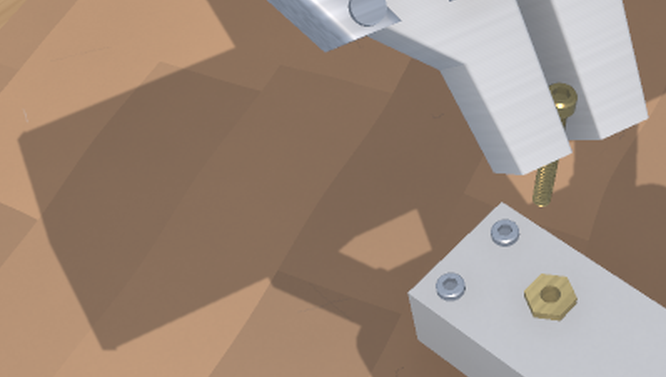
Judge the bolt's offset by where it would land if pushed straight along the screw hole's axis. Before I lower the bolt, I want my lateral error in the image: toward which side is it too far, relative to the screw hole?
The left.

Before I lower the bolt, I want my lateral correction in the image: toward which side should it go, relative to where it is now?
The right.

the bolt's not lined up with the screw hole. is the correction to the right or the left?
to the right

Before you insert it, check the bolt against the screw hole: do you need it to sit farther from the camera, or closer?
Closer

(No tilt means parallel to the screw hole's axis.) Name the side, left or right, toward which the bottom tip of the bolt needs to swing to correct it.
right

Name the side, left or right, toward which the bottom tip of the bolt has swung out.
left

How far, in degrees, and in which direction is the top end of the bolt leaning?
7° to the right
